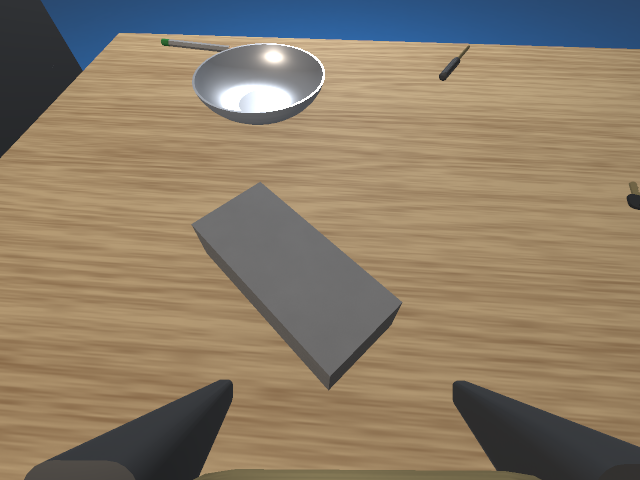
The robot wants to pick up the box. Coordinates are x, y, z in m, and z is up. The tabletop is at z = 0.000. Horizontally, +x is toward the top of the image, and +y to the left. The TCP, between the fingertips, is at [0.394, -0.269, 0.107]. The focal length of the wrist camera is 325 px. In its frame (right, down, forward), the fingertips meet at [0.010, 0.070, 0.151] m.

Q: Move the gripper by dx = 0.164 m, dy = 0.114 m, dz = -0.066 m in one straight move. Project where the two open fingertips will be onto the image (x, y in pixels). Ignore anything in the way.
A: [152, 211] and [263, 211]

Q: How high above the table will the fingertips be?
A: 0.041 m

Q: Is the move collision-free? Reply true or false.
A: false

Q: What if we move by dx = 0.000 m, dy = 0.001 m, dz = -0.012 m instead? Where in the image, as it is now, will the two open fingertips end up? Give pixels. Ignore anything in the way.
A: [235, 395] and [442, 396]

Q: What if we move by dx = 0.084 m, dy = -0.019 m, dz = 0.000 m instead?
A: [285, 241] and [451, 242]

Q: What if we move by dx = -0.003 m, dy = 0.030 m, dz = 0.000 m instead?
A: [167, 398] and [389, 399]

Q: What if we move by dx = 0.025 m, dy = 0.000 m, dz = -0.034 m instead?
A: [251, 356] and [423, 356]

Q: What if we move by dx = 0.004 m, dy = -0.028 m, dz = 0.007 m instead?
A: [293, 379] and [518, 380]

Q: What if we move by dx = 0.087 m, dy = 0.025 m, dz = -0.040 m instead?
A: [229, 271] and [370, 271]

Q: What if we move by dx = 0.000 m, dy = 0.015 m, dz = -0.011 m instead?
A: [208, 395] and [415, 396]

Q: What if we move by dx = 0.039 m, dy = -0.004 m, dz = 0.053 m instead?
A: [229, 258] and [484, 259]
